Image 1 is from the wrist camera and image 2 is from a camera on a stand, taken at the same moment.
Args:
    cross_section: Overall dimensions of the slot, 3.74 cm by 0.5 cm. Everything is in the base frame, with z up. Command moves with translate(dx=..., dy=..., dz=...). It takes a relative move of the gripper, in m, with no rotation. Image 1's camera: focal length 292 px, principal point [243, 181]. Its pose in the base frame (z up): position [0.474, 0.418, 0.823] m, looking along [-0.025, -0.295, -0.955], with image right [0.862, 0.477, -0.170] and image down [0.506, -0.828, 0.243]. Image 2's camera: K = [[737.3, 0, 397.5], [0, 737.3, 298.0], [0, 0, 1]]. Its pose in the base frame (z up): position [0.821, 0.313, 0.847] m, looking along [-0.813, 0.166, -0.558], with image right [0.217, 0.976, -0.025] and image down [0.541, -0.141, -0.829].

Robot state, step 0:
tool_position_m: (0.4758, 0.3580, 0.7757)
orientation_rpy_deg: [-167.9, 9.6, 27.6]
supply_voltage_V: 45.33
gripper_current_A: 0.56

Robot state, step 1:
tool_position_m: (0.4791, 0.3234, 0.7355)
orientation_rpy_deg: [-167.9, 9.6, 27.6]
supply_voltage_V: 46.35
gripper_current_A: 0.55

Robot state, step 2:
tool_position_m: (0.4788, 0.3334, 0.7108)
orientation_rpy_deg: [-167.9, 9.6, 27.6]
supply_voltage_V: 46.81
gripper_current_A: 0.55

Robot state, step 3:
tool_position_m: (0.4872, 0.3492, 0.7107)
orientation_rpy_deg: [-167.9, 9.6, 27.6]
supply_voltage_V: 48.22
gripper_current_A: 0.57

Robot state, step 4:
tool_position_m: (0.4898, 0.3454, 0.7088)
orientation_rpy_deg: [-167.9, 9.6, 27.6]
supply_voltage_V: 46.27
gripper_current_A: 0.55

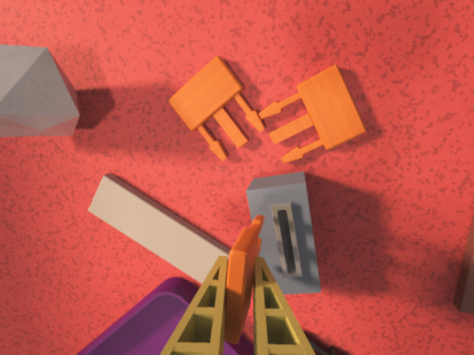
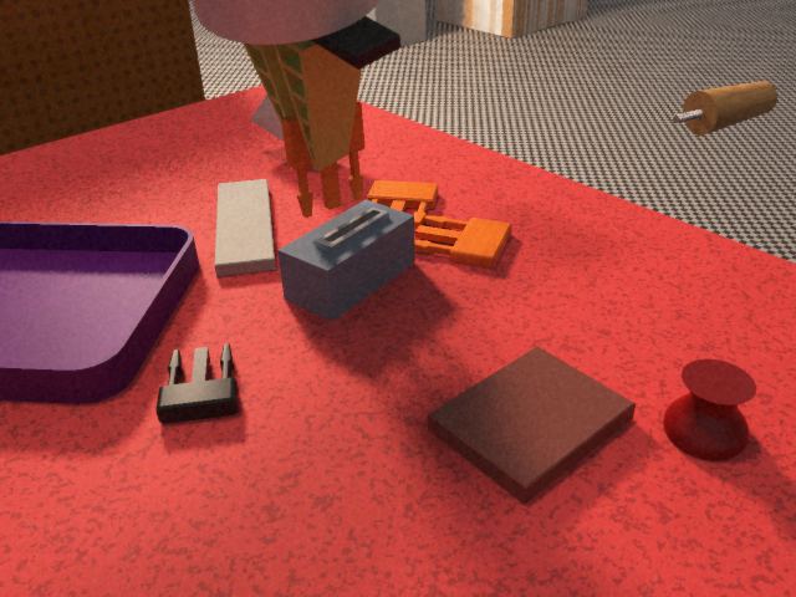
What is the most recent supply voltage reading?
46.27 V
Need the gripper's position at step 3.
(0.4872, 0.3492, 0.7107)
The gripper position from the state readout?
(0.4898, 0.3454, 0.7088)
